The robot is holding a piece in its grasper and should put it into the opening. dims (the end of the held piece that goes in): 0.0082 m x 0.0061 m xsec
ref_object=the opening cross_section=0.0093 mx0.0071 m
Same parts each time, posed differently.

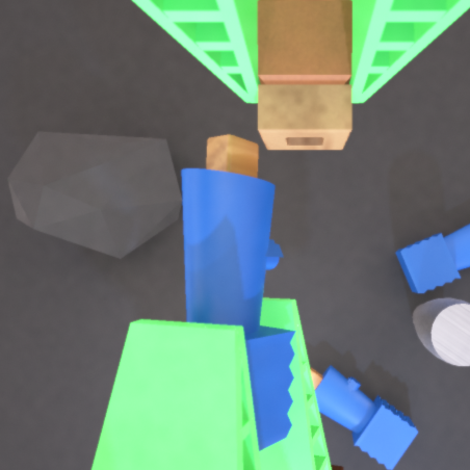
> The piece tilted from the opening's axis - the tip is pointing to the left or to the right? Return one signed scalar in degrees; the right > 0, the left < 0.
3
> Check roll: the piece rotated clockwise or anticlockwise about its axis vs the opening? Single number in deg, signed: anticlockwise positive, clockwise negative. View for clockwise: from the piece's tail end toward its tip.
34
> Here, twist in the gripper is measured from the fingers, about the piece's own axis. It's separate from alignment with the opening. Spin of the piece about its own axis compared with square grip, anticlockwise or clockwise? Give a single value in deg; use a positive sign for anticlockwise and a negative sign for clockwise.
19
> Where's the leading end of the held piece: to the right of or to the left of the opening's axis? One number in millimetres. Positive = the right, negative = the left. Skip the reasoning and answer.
-13.5
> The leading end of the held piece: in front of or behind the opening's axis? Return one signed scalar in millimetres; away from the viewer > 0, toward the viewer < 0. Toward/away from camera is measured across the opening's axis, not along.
-3.0
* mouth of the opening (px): (304, 142)
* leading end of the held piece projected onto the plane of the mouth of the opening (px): (233, 137)
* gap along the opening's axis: 0.6 mm

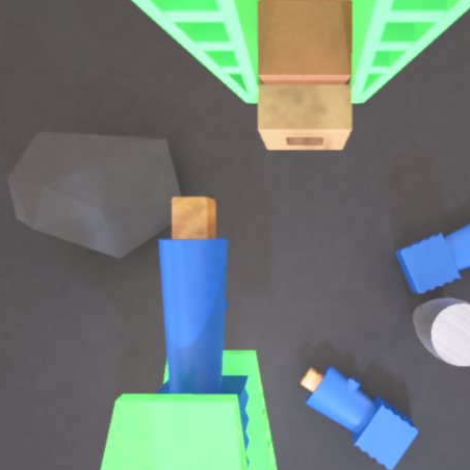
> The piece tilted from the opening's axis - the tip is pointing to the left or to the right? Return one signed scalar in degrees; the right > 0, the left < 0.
0
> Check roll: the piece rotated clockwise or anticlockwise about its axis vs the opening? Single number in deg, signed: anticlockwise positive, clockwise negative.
0
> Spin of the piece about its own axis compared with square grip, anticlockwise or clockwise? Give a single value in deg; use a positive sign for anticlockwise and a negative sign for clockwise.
0
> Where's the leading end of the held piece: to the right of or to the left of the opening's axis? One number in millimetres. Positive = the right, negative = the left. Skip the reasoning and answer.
-20.3
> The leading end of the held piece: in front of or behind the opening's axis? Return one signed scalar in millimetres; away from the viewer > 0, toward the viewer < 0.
-6.0
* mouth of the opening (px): (304, 142)
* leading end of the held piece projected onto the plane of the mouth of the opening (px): (193, 133)
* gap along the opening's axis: 11.5 mm

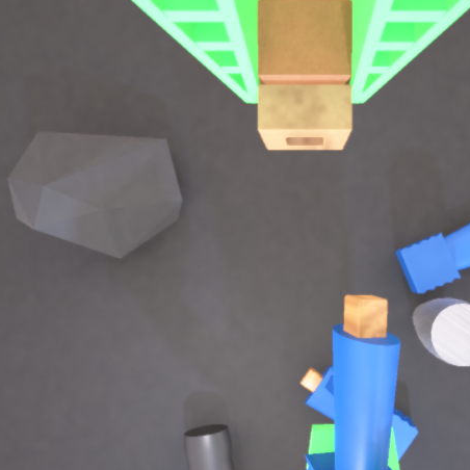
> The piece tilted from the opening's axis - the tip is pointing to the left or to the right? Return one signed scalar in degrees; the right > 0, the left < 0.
2
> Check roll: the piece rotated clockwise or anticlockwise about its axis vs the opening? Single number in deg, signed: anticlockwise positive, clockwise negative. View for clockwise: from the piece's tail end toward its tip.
-15
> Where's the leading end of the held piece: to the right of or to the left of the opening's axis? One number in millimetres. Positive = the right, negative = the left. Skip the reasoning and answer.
11.9
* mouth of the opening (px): (304, 142)
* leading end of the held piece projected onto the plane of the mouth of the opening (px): (366, 141)
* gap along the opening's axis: 30.2 mm

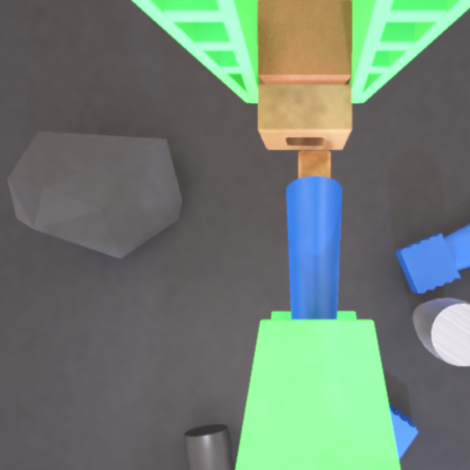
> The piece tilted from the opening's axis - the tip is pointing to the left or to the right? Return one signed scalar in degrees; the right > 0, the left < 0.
0
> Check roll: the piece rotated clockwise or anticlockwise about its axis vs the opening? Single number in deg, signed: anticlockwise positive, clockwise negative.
0
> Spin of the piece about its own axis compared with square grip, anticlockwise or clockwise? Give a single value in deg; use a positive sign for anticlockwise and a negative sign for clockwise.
0
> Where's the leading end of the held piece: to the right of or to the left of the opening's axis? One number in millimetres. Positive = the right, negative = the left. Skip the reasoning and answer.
1.8
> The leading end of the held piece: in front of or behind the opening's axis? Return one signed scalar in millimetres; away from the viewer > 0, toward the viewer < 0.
1.4
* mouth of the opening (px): (304, 142)
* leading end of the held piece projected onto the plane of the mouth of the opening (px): (314, 143)
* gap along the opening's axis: 2.6 mm

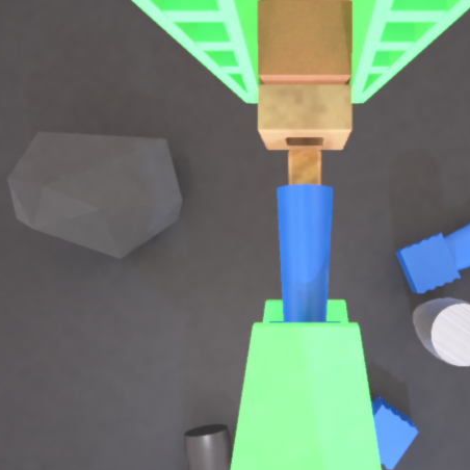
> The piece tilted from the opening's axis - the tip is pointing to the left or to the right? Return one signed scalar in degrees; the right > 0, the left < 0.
0
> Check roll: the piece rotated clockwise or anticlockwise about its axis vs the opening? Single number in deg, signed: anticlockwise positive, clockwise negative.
0
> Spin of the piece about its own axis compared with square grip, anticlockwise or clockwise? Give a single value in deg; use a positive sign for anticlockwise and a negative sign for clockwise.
0
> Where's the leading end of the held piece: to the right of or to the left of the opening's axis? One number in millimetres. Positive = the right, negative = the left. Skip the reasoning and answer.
0.0
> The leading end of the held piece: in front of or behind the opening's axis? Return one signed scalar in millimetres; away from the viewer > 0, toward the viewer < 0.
0.0
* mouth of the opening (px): (304, 142)
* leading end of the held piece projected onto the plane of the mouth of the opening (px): (304, 142)
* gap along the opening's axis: 2.1 mm

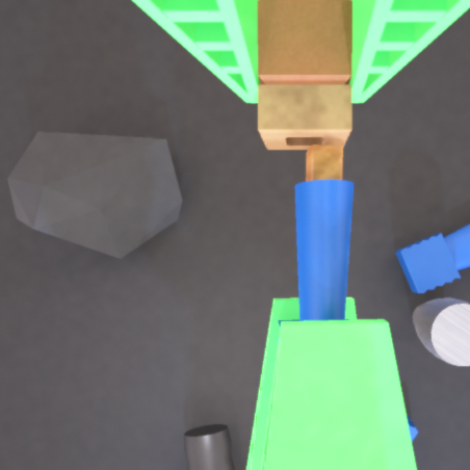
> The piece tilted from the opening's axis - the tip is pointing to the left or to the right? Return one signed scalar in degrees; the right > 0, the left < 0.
1
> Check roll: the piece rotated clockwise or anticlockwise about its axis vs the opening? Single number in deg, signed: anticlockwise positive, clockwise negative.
-7
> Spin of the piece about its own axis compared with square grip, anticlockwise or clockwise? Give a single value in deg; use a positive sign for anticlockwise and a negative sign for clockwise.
0
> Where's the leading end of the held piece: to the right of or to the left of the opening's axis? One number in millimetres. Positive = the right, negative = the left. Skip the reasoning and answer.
3.7
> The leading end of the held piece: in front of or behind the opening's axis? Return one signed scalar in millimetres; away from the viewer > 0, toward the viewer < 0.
-0.8
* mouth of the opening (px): (304, 142)
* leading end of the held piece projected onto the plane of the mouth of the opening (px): (324, 141)
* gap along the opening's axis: 1.5 mm

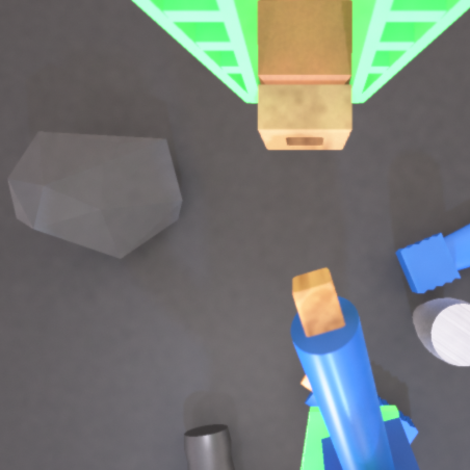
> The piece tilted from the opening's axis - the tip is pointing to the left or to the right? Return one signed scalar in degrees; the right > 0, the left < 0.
-17
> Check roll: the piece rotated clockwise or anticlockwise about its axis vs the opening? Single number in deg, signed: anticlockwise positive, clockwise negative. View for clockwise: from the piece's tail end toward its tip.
0
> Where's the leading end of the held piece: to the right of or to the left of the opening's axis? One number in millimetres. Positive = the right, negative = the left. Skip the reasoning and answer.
1.0
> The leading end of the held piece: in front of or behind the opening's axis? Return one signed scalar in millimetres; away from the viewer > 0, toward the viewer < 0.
-20.2
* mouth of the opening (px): (304, 142)
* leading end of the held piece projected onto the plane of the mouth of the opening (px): (311, 116)
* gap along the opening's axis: 24.5 mm
